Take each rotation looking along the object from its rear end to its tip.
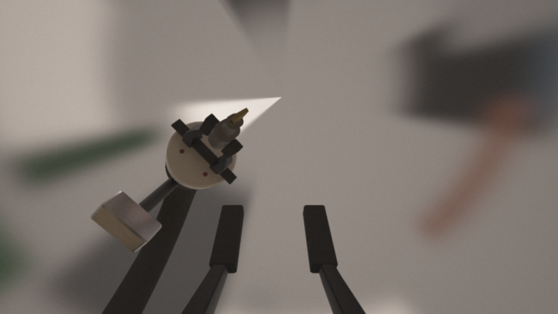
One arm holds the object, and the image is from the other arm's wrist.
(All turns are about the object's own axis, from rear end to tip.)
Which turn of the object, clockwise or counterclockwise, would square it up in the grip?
clockwise
